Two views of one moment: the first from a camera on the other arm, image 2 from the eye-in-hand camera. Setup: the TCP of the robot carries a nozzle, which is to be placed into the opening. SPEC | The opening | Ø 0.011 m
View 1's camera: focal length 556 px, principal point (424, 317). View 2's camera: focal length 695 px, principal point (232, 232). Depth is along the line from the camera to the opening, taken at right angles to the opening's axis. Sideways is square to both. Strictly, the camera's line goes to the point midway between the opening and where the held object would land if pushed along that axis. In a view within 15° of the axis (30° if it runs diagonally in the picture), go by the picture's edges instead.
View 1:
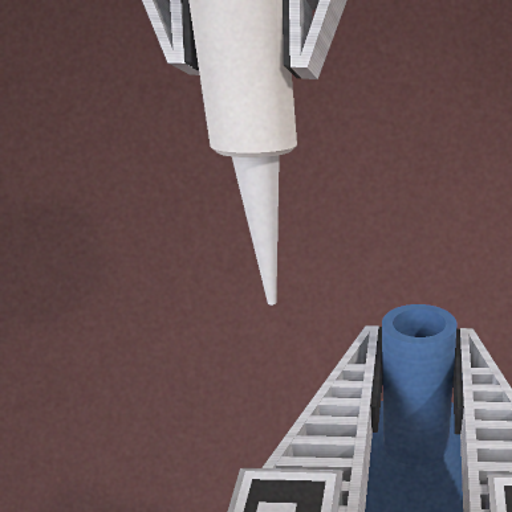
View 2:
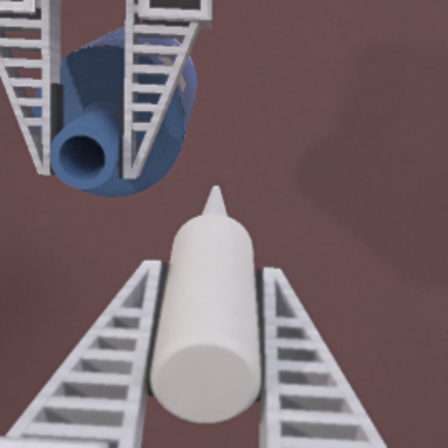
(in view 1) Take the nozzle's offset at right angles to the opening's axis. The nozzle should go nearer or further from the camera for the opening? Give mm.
Nearer, 11.1 mm.

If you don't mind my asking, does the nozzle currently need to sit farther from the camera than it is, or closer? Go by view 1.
closer

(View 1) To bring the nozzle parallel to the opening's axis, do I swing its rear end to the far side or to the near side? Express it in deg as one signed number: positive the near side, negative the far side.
4

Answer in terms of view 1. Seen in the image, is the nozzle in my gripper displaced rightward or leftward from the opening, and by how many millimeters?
Leftward, 30.5 mm

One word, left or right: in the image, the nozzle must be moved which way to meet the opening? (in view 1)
right
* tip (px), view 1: (272, 302)
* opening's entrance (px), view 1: (419, 322)
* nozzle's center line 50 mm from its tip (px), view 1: (243, 45)
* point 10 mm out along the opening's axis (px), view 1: (420, 279)
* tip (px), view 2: (216, 189)
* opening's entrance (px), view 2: (82, 157)
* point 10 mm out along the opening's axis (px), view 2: (73, 169)
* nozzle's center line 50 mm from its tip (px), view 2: (210, 294)
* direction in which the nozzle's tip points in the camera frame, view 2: [0.00, -0.42, 0.91]
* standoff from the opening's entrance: 0.2 mm
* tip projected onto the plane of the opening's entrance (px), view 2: (216, 188)
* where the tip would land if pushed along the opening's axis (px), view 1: (272, 303)

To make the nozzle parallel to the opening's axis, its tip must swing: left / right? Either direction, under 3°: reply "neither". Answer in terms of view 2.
neither
